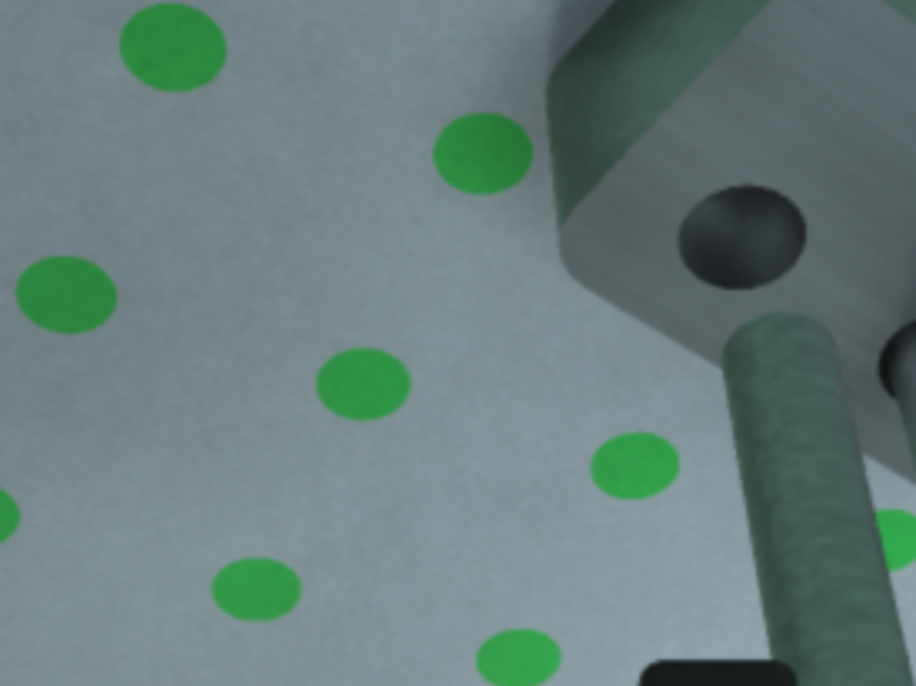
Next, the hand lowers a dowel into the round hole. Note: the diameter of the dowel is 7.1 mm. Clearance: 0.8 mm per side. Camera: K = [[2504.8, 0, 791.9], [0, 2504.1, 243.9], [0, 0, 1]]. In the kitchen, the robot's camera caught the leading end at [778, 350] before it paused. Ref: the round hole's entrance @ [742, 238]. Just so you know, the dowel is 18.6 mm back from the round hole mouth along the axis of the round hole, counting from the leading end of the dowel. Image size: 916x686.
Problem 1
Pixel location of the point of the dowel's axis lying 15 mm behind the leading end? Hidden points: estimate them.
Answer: [811, 517]
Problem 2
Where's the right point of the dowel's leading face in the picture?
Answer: [823, 341]
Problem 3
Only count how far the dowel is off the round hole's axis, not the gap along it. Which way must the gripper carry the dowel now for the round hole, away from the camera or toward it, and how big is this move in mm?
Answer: Away from the camera, 5.1 mm.
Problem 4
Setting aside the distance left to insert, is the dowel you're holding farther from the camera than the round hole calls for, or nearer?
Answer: Nearer
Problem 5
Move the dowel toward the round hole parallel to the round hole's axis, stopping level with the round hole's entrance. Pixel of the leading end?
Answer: [743, 176]
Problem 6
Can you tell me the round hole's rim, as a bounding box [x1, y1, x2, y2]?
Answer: [677, 185, 806, 290]
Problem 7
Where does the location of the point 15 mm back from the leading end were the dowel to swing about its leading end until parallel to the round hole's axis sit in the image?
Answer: [810, 517]
